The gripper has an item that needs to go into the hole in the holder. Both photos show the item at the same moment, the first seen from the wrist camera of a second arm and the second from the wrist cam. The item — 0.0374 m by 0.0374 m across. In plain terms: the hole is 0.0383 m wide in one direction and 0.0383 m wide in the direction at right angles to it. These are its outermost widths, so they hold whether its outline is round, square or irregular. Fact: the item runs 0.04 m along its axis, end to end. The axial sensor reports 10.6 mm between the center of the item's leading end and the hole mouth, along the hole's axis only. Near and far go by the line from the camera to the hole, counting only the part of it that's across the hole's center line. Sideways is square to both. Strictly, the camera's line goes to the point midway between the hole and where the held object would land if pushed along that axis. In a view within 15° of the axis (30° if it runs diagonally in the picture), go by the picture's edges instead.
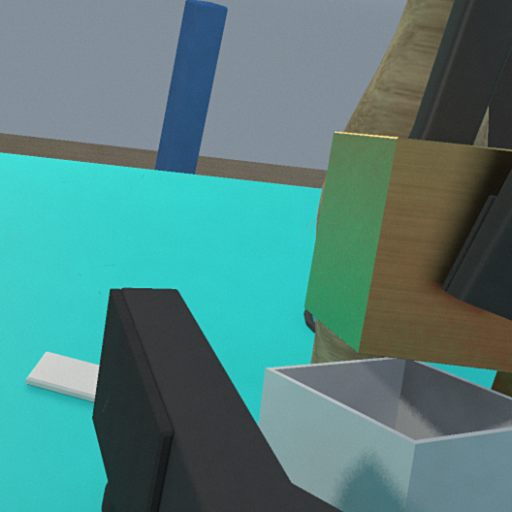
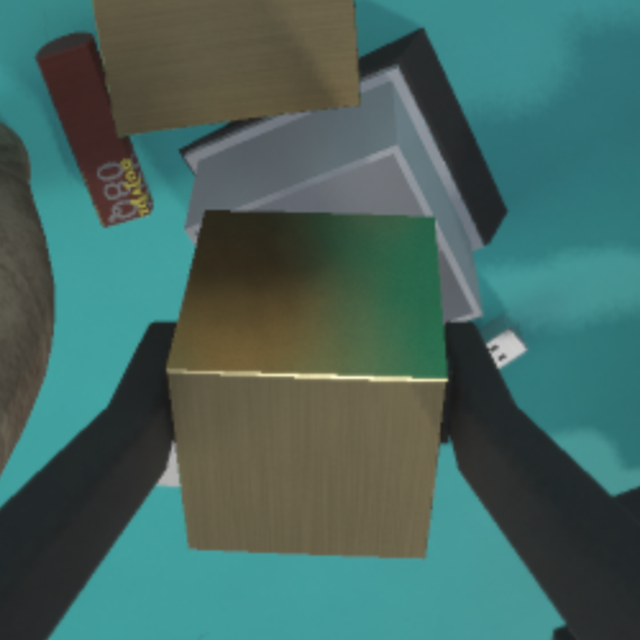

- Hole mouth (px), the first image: (409,393)
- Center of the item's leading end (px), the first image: (419,339)
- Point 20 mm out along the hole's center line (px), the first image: (424,299)
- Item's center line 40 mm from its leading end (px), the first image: (456,146)
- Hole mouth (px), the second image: (338,273)
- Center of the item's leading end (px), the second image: (318,303)
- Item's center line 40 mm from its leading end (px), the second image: (306,471)
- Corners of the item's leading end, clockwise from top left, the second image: (204,209), (434,215), (419,388), (217,381)
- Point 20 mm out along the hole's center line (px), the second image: (337,347)
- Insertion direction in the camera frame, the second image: [0.02, -0.69, 0.73]
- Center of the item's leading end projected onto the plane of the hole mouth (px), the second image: (319,266)
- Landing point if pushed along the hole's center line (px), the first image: (411,388)

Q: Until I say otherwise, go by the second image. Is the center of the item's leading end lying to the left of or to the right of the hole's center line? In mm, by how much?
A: Left, 3.4 mm

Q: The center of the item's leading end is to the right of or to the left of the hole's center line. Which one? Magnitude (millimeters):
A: Left, 3.4 mm

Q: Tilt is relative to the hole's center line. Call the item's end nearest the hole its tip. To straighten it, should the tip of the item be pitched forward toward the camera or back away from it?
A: The tip should be pitched forward toward the camera.

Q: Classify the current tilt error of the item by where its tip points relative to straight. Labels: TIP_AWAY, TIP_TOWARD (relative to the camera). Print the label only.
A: TIP_AWAY

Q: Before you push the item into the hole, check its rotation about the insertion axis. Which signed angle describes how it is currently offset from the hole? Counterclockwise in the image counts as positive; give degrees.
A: -26°

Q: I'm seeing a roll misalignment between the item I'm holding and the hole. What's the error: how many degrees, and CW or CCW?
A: 26° CW

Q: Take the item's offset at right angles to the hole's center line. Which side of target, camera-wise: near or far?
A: Near.

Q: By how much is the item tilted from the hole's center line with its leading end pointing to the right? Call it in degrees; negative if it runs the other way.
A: +2

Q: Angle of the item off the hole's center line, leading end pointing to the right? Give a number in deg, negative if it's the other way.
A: +2

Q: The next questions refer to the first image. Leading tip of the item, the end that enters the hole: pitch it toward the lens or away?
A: Away

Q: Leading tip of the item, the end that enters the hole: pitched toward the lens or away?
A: Toward the lens
